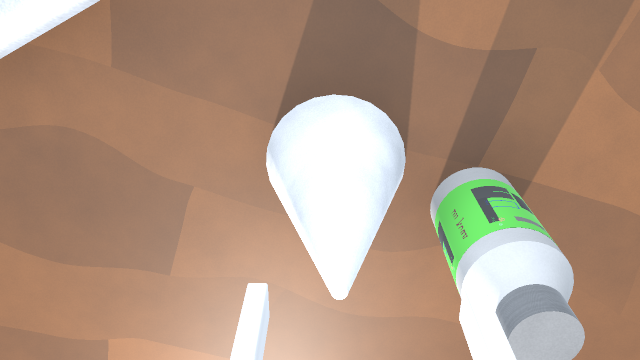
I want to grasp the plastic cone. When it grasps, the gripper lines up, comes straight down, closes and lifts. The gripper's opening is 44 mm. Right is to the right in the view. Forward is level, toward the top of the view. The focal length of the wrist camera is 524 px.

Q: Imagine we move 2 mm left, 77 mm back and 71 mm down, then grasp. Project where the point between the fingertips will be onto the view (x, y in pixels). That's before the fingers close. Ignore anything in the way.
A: (342, 343)

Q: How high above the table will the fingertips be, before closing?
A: 91 mm

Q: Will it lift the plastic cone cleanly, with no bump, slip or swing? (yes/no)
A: no

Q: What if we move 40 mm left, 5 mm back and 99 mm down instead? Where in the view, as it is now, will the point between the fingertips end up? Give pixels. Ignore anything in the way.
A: (251, 157)

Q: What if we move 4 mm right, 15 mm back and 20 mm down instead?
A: (370, 300)

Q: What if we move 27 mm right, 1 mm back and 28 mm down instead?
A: (454, 239)
